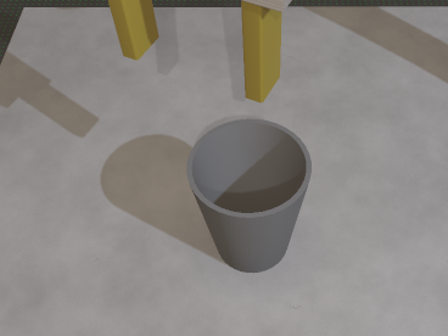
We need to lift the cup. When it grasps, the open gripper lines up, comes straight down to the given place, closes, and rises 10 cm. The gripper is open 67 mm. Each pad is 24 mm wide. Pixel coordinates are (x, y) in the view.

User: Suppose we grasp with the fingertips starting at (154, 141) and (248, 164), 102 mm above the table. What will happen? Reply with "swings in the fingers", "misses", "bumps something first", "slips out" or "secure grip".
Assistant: misses
